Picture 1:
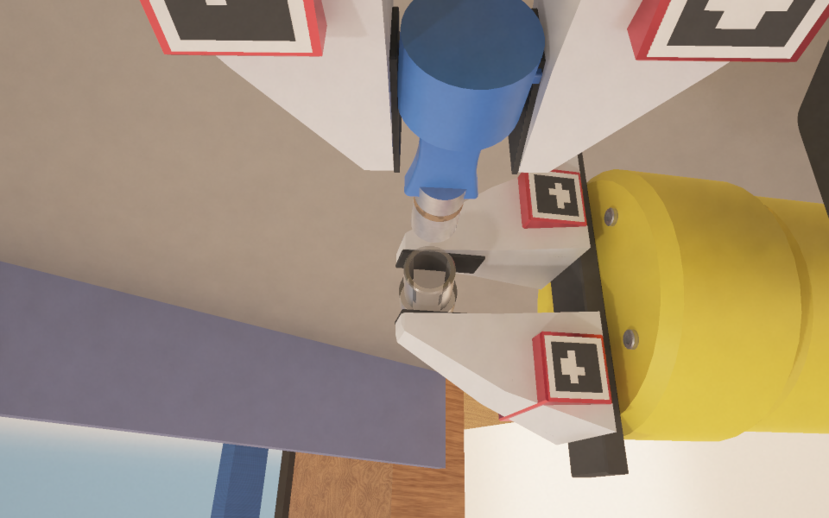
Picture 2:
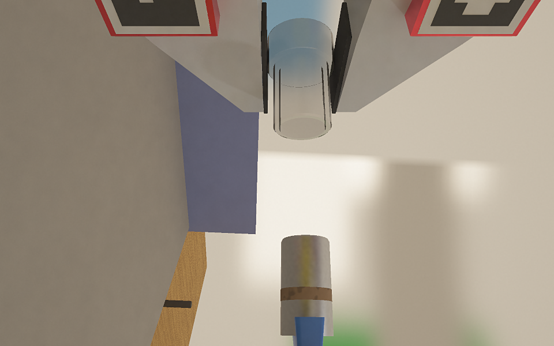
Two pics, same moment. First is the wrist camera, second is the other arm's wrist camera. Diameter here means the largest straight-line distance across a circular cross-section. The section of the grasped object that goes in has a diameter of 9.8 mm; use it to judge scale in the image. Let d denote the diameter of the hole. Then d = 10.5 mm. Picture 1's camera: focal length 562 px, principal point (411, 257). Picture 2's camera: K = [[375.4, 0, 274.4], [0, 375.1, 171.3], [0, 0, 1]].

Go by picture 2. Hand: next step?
Tilt the grasped object's back end 4 degrees away from the camera, pivoting on its tip. Then push it straight in.

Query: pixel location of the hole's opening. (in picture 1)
(429, 269)

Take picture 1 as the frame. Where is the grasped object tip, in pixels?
(433, 222)

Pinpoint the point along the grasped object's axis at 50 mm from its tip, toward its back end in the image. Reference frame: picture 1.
(470, 42)

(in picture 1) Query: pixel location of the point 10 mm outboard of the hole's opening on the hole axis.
(430, 252)

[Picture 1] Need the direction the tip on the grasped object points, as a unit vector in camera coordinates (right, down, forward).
[-0.06, 0.42, 0.91]

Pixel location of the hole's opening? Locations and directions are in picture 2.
(302, 128)

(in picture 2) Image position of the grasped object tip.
(305, 240)

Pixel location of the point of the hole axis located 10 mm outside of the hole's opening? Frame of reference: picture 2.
(303, 170)

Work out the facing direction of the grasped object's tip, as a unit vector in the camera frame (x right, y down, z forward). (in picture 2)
[0.01, -0.92, 0.39]

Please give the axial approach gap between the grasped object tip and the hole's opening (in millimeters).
25.1 mm

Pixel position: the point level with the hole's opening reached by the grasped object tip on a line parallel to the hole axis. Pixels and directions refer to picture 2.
(302, 128)

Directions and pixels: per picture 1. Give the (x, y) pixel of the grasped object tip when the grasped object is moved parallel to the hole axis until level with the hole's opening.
(430, 268)
